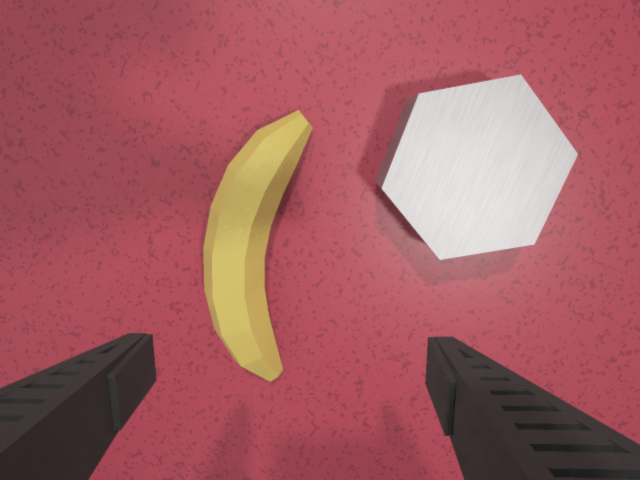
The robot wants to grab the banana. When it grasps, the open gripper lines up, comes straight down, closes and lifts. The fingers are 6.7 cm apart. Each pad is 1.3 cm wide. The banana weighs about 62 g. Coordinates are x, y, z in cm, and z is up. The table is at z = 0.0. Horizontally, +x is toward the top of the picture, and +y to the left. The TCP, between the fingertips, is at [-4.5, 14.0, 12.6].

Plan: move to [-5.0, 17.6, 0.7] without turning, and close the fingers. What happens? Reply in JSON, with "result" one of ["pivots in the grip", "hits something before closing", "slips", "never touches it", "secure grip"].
{"result": "secure grip"}

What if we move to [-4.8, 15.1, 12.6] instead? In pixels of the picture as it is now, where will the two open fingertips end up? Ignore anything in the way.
[112, 366] and [380, 370]

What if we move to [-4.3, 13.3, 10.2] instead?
[209, 312] and [433, 314]

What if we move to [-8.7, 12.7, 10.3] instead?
[233, 444] and [445, 447]
